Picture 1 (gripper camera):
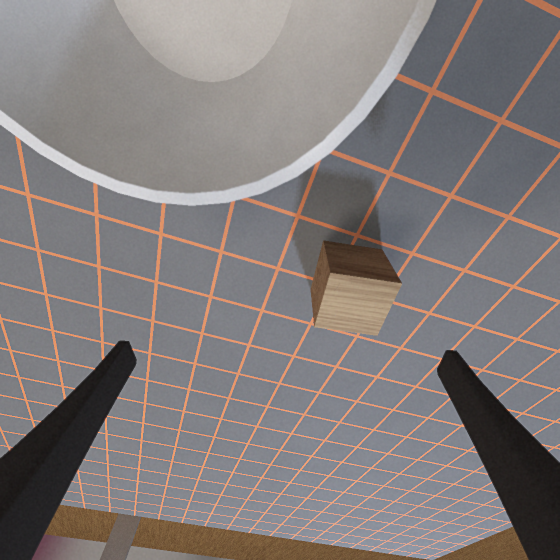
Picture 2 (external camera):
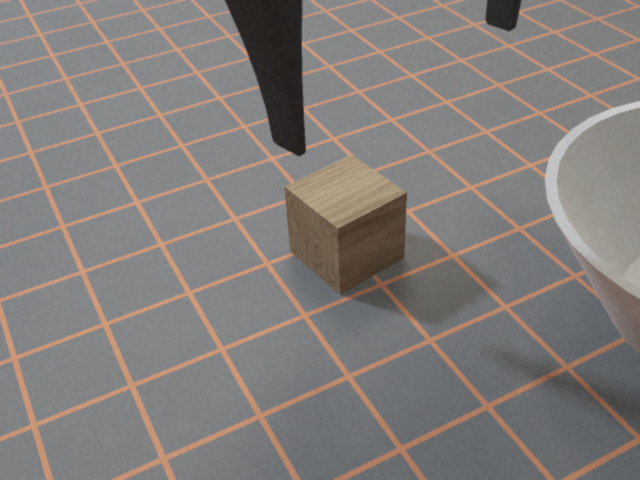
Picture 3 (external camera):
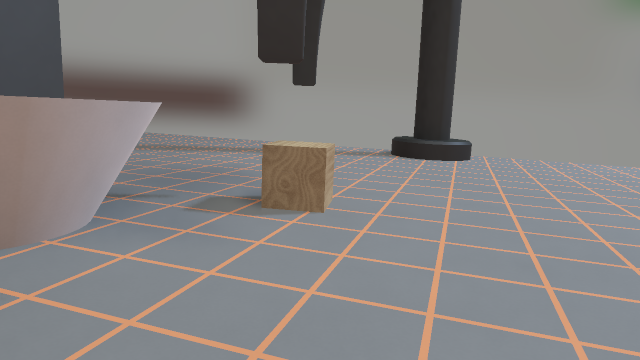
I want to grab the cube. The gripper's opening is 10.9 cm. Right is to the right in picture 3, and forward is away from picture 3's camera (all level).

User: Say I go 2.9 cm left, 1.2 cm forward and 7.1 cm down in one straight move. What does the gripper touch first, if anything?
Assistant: The table
